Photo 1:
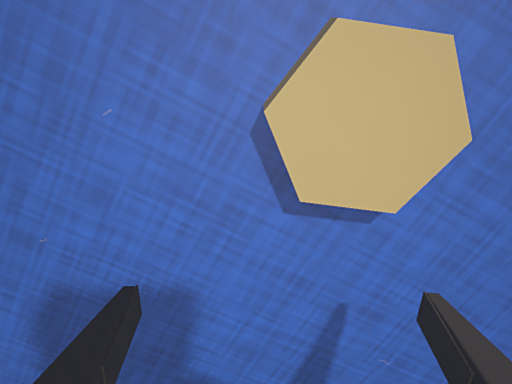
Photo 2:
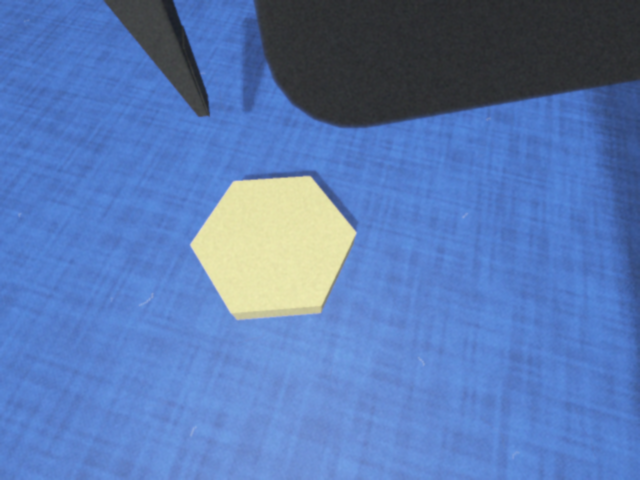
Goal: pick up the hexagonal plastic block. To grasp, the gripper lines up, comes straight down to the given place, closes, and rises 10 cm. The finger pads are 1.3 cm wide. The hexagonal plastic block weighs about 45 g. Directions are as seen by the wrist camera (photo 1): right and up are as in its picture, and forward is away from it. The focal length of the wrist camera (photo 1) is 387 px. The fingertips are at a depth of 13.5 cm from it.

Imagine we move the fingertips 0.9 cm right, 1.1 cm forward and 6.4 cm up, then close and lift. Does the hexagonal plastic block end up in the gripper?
No.
